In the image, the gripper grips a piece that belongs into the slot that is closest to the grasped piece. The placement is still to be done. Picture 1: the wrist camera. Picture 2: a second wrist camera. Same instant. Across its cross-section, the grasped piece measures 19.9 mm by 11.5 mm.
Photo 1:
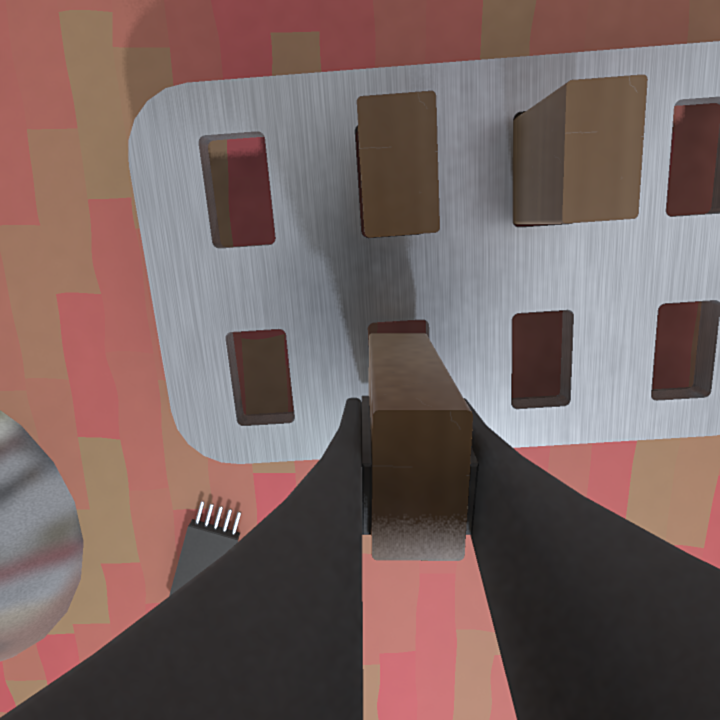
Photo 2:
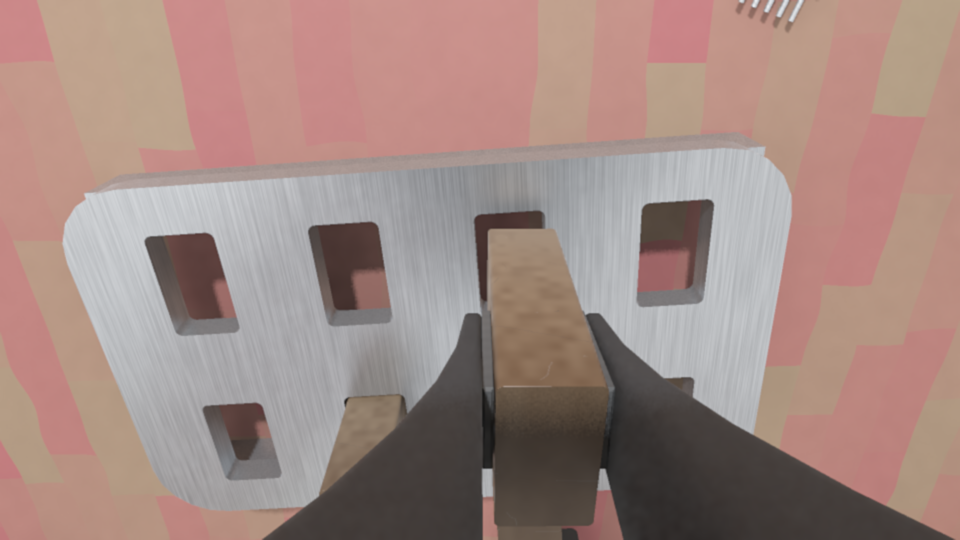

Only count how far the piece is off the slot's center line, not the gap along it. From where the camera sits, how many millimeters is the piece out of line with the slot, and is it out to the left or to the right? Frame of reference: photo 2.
1.2 mm, to the right
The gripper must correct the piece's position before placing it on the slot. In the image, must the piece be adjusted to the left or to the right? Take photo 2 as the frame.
To the left
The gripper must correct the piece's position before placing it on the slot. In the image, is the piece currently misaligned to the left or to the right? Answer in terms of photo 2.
To the right
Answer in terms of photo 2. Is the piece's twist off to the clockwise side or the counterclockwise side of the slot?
clockwise
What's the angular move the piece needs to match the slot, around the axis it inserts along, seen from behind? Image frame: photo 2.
4 degrees counterclockwise
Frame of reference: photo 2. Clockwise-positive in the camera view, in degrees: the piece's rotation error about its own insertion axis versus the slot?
4°
